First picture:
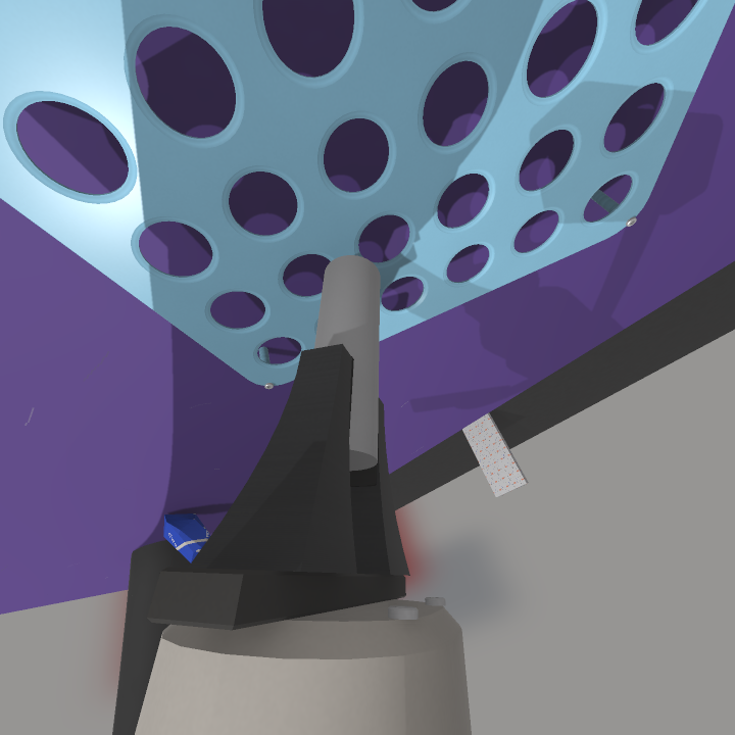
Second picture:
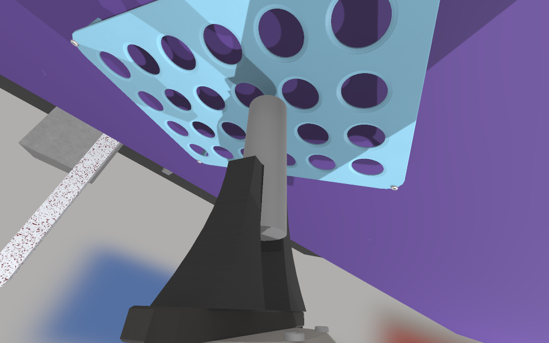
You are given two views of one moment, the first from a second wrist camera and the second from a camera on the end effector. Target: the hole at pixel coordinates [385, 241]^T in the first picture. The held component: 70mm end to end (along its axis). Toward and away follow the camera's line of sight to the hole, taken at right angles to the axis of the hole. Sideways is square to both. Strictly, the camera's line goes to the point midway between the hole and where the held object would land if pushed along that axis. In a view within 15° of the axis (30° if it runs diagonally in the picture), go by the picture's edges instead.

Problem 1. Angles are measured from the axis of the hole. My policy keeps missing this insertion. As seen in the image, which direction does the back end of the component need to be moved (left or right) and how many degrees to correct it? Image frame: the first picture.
Right, 18 degrees
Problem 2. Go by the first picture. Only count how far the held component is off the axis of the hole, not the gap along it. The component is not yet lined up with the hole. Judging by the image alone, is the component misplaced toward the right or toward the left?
Toward the left
